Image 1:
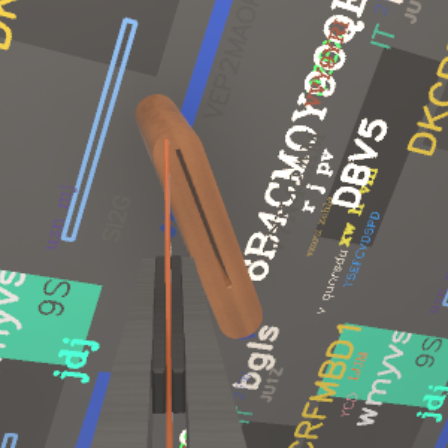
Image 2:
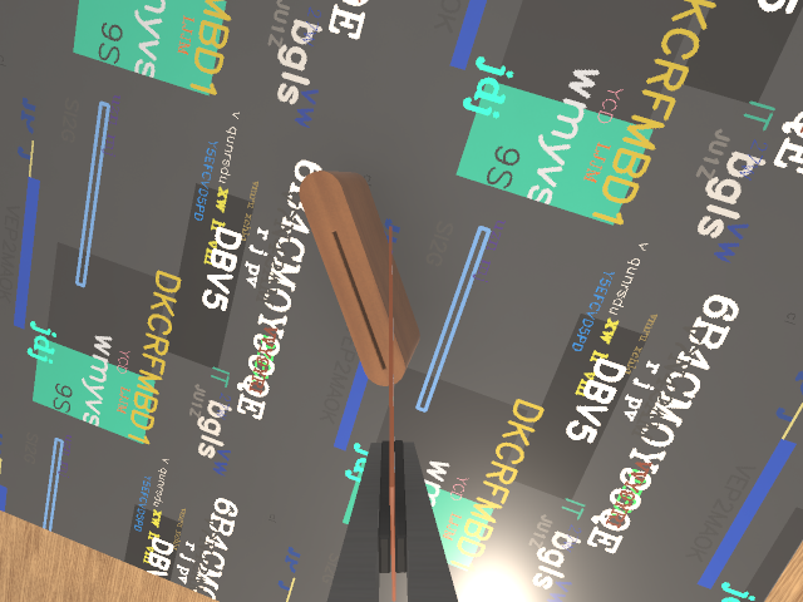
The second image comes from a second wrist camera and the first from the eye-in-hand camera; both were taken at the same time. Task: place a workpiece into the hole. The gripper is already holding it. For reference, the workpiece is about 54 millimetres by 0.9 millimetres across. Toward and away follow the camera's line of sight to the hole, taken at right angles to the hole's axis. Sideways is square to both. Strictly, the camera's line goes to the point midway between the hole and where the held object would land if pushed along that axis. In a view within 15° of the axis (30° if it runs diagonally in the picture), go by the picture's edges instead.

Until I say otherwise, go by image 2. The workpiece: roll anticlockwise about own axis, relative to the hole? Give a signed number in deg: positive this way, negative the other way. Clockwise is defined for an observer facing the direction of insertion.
-21.7
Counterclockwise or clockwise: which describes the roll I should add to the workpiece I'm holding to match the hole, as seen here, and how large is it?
Counterclockwise, 21.7°.
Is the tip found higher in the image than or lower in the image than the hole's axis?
Higher
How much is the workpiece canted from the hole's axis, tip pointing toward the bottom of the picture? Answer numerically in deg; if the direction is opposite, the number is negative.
-27.3
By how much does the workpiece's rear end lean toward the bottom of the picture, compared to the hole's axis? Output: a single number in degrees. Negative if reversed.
27.3
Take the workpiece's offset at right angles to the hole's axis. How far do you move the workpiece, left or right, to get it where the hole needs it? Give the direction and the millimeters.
14.3 mm left
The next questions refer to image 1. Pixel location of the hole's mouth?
(204, 221)
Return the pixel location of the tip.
(169, 262)
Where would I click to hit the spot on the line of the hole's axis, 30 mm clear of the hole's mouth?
(230, 270)
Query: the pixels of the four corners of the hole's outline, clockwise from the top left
(176, 153), (180, 151), (230, 283), (227, 285)
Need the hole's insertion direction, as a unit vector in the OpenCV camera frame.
[-0.21, -0.26, 0.94]
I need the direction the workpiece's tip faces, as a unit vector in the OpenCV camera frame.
[-0.01, 0.21, 0.98]
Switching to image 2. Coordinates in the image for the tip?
(391, 294)
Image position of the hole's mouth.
(359, 301)
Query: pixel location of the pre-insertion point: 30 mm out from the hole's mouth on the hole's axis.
(336, 323)
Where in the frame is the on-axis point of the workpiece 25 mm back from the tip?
(391, 347)
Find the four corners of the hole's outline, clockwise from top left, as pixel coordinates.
(333, 234), (336, 233), (385, 366), (381, 367)
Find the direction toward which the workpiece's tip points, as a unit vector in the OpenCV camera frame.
[-0.02, -0.65, 0.76]
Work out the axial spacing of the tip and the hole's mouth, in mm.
12.3
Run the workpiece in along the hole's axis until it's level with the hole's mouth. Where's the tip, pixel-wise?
(397, 286)
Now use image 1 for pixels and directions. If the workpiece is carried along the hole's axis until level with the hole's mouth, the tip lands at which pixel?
(162, 242)
